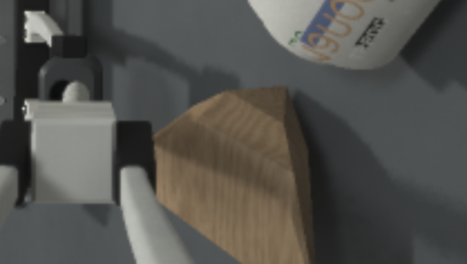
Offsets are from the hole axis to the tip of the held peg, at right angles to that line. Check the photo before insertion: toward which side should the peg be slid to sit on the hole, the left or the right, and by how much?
The left, 7.4 mm
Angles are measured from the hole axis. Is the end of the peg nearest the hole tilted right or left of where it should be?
left
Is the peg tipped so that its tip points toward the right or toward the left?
Its tip points toward the left.
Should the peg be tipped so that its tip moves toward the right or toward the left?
Its tip should move toward the right.
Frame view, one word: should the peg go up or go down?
down
